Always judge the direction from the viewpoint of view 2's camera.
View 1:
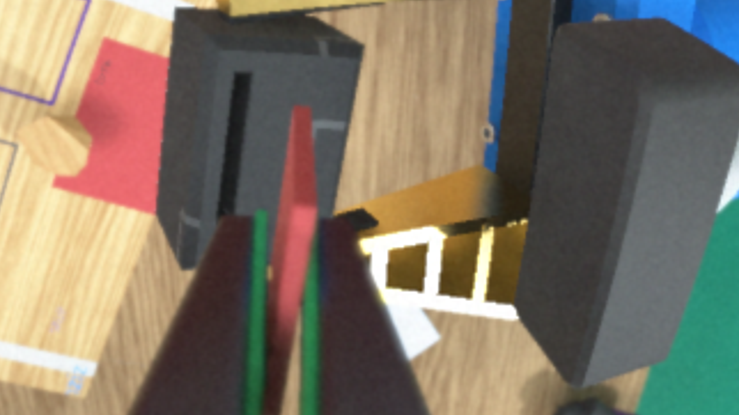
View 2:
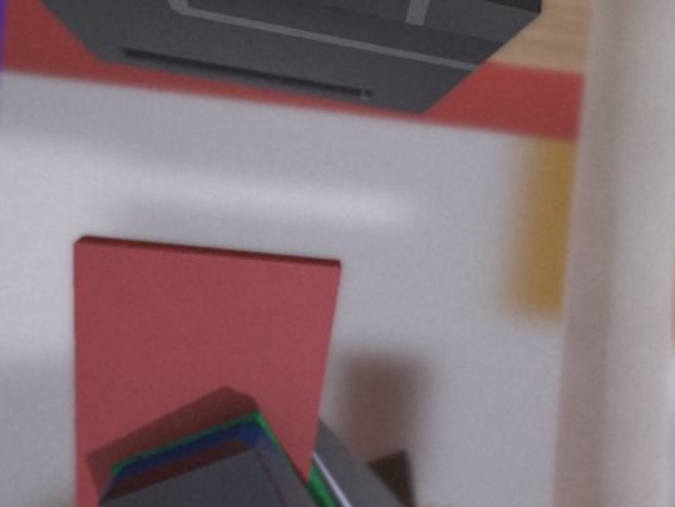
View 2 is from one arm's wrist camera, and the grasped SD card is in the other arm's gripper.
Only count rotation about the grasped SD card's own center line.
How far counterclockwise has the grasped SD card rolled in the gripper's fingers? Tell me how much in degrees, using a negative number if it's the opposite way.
6
